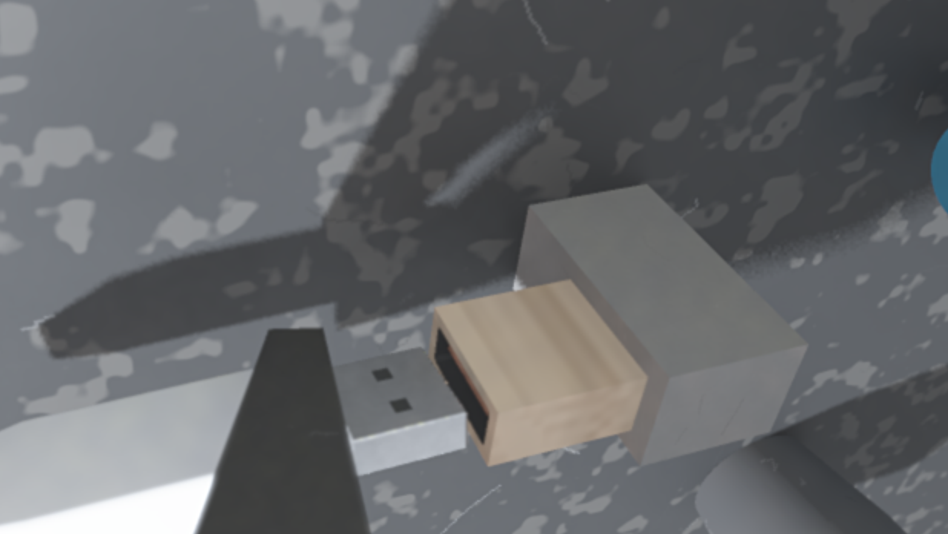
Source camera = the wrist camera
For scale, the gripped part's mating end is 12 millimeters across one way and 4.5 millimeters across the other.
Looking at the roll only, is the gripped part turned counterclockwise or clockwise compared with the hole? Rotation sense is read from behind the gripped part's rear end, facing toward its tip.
Counterclockwise
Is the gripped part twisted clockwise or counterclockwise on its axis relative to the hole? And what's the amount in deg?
Counterclockwise, 10.7°
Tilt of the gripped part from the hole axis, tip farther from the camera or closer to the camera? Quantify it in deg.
Closer, 2.2°
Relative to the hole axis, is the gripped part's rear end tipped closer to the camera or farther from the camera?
Farther
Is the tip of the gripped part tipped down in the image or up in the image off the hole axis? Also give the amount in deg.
Up, 0.8°
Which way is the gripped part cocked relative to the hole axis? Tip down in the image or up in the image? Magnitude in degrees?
Up, 0.8°
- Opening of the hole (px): [460, 384]
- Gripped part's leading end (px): [443, 394]
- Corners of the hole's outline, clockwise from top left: [438, 324], [490, 412], [483, 447], [433, 359]
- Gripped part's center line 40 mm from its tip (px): [50, 491]
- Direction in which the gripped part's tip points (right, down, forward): [0.96, -0.18, 0.22]
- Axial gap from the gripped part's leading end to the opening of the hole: 2.2 mm
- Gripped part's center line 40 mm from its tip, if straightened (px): [48, 485]
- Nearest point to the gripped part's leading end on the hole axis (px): [440, 388]
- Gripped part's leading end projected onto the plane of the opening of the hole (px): [463, 390]
